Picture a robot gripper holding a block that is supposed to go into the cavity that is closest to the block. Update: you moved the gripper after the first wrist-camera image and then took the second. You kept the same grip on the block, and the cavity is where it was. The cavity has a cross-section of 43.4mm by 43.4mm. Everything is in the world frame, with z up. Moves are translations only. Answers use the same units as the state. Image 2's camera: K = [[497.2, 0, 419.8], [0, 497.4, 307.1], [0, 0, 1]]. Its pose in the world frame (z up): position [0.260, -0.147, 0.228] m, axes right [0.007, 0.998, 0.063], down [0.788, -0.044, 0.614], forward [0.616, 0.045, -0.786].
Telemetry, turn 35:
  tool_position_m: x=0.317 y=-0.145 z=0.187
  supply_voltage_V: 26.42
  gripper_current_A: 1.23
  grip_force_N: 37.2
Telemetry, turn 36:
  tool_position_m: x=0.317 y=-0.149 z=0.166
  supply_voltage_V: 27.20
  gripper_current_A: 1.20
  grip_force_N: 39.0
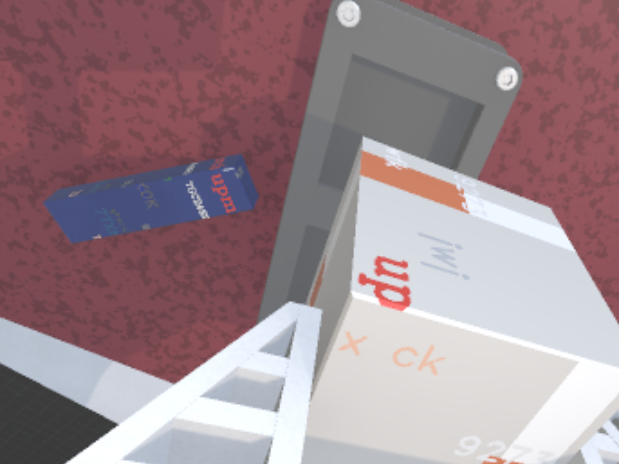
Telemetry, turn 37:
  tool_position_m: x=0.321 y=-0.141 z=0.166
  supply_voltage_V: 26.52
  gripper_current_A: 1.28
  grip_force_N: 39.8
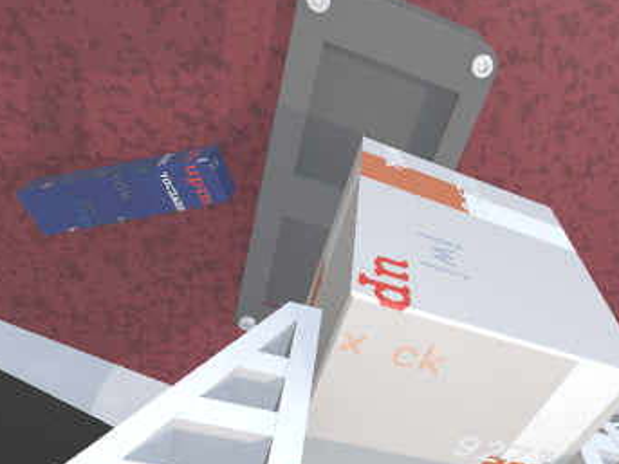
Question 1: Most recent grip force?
39.8 N
